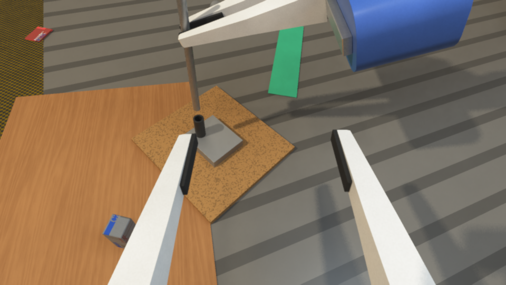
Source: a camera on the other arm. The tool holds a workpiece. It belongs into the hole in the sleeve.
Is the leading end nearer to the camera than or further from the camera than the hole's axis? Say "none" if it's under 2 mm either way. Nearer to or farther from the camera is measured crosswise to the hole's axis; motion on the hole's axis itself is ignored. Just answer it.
none
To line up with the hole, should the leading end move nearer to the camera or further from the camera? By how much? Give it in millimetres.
Further, 0.1 mm
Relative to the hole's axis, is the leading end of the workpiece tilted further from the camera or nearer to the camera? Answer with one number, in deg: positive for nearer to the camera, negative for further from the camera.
1
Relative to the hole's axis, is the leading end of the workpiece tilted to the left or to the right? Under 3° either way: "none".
none
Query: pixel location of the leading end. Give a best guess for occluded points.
(196, 108)
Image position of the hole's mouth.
(198, 118)
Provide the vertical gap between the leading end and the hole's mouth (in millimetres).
15.5 mm
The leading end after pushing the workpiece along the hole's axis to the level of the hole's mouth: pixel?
(198, 118)
